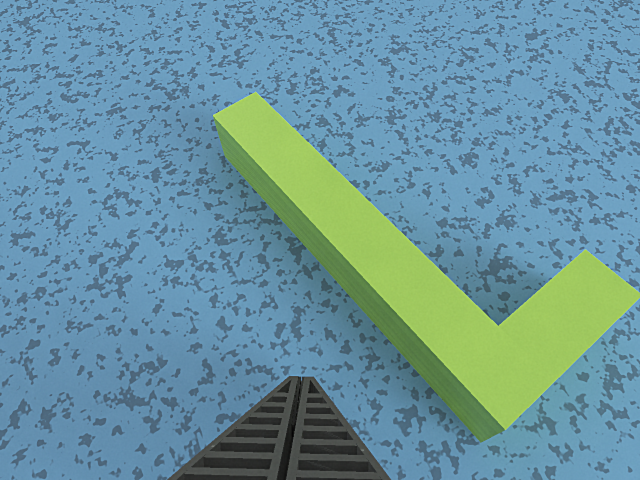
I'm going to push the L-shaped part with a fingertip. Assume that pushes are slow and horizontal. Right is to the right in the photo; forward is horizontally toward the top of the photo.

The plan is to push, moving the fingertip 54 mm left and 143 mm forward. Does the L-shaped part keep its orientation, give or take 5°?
Yes.

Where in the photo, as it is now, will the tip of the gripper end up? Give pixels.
(189, 67)
